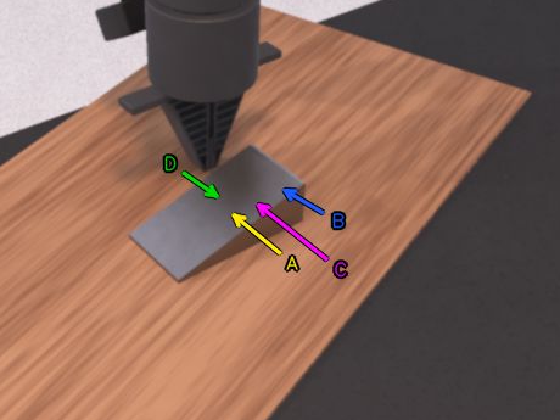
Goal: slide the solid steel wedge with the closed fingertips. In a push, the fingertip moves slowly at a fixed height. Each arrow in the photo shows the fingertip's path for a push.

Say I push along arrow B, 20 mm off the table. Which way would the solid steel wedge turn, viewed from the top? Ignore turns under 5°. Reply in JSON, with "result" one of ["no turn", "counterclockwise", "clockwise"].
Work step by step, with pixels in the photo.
The push goes from (322, 212) to (285, 190).
In the photo, it goes mostly left.
The center of mass is at (234, 208). Projected to the push's height, it's at (234, 197).
The push's line passes above the center of mass.
Pushing left, above the center of mass, turns it counterclockwise.
Answer: {"result": "counterclockwise"}
